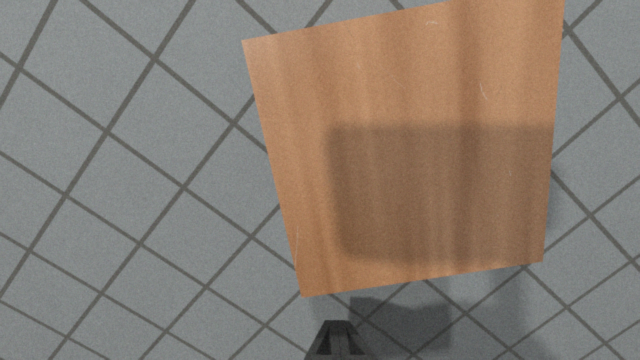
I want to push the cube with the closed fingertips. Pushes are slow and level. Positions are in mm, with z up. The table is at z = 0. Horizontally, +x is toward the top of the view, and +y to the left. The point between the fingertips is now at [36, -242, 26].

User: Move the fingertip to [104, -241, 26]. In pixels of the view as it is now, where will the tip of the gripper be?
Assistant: [335, 168]

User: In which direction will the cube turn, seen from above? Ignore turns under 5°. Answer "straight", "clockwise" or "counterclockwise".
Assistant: clockwise

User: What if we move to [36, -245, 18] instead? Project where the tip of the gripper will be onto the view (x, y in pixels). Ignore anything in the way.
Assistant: [341, 319]
